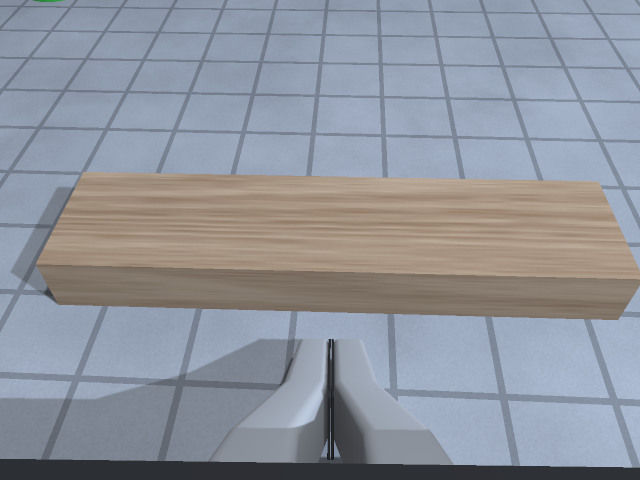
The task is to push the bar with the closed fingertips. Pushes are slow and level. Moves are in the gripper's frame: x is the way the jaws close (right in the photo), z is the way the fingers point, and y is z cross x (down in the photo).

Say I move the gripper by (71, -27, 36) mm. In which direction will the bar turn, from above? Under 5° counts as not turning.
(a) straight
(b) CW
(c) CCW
c

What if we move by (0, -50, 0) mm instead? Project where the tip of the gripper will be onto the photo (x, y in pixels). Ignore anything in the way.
(331, 187)

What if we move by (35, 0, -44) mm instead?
(503, 450)
